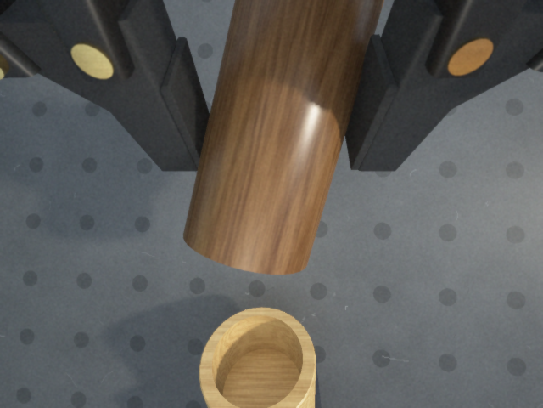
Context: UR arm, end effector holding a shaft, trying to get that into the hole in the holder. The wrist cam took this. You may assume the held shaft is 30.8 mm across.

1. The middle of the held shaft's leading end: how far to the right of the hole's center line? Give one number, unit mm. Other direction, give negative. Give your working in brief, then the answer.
Tip at (247, 245), hole at (257, 355)
Gap along the axis ≈ 47.7 mm
Pushed straight in, it lands at (263, 356)
Its miss has a component of 5.6 px right
Scale that way ≈ 2.95 px/mm
Offset = 5.6 / 2.95 = 1.9 mm
=> +1.9
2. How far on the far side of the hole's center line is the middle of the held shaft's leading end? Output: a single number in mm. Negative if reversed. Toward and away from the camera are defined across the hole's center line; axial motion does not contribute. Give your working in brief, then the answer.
Tip at (247, 245), hole at (257, 355)
Gap along the axis ≈ 47.7 mm
Pushed straight in, it lands at (263, 356)
Its miss has a component of 3.1 px to the near side
Scale that way ≈ 2.94 px/mm
Offset = 3.1 / 2.94 = 1.1 mm
=> -1.1
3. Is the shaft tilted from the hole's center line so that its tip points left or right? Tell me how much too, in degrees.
left, 22 degrees
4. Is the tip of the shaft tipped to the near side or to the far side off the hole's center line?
near side
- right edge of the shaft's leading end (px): (304, 256)
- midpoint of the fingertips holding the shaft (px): (277, 146)
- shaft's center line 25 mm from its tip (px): (272, 145)
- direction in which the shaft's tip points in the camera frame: [-0.25, 0.96, 0.12]
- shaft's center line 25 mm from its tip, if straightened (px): (232, 145)
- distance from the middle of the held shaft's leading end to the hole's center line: 2.2 mm
